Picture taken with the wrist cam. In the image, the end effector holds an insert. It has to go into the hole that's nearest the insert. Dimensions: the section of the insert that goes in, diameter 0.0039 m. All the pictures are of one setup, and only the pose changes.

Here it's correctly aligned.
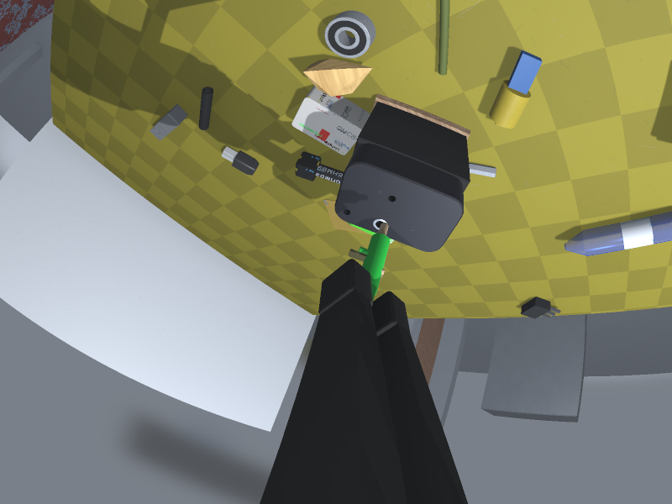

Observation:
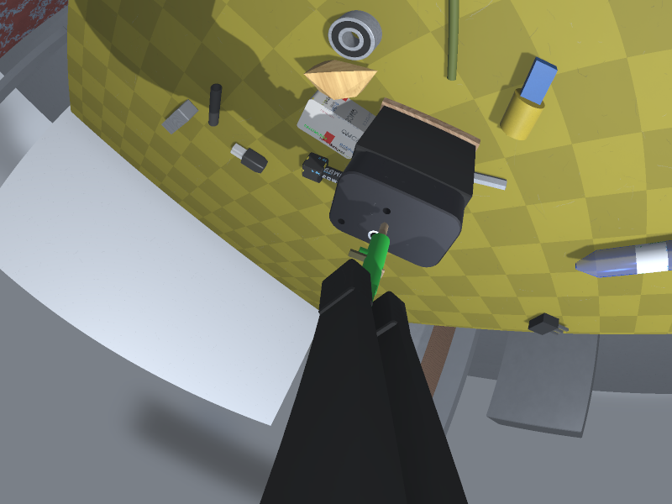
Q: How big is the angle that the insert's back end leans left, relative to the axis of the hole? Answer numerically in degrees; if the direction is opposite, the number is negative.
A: -5
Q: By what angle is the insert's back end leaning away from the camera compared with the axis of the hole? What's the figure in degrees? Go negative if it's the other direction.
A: -2
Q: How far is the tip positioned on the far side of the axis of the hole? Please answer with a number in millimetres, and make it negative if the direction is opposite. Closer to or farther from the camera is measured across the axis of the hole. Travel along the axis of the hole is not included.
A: -0.7
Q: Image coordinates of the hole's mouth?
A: (386, 211)
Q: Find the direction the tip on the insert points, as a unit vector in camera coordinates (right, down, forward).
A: [0.29, -0.71, 0.64]
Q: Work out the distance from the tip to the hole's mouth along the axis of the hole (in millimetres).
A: 10.2 mm
